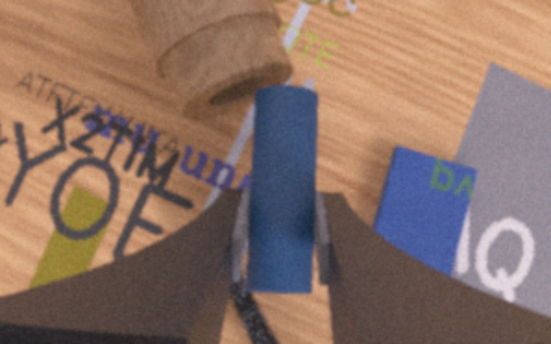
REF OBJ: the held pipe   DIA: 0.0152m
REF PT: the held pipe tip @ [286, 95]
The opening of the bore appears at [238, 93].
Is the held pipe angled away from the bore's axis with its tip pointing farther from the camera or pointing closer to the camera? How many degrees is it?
Farther, 5°
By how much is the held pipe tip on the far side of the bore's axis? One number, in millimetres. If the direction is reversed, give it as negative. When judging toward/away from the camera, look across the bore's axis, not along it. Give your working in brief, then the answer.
Tip at [286, 95], bore at [238, 93]
Gap along the axis ≈ 6.3 mm
Pushed straight in, it lands at [276, 72]
Its miss has a component of 4.4 px closer to the camera
Scale that way ≈ 1.15 px/mm
Offset = 4.4 / 1.15 = 3.8 mm
Answer: -3.8
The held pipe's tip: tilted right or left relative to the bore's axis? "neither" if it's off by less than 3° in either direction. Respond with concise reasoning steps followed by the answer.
Tip at [286, 95]
30 mm back along its center line: [281, 220]
If it were straight, that would be at [337, 211]
The difference has a component of 54.7 px left
At about 4.35 px/mm, that's 54.7 / 4.35 = 12.6 mm
Its tail end leans asin(12.6 / 30) = 25° that way, so its tip points right
Answer: Right
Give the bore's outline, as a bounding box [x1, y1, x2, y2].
[208, 77, 268, 108]
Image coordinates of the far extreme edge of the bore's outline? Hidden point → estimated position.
[242, 100]
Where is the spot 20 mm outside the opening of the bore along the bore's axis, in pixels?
[269, 167]
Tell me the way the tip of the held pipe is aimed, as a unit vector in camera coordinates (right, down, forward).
[0.04, -0.98, 0.20]
